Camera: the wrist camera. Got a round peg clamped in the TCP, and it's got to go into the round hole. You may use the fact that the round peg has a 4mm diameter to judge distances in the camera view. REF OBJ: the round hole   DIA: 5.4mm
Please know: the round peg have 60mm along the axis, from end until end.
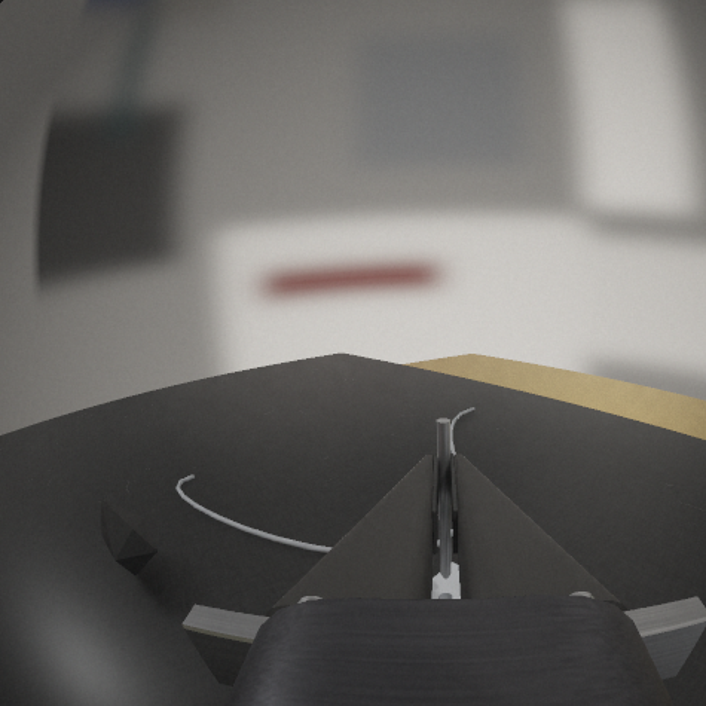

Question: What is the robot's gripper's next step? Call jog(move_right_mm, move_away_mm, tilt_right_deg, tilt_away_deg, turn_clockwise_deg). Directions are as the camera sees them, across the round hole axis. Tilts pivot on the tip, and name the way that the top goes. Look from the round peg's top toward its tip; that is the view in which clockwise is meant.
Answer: jog(-0.2, -0.5, 0, 0, 0)

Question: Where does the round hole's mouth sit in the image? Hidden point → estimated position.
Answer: (445, 597)

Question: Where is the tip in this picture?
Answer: (445, 577)

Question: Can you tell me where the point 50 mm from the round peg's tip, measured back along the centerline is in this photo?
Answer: (443, 451)

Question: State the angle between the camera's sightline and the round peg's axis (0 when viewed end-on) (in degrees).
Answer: 48°

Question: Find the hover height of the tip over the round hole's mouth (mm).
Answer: 10.3 mm

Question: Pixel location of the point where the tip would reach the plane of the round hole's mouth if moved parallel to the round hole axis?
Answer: (446, 596)
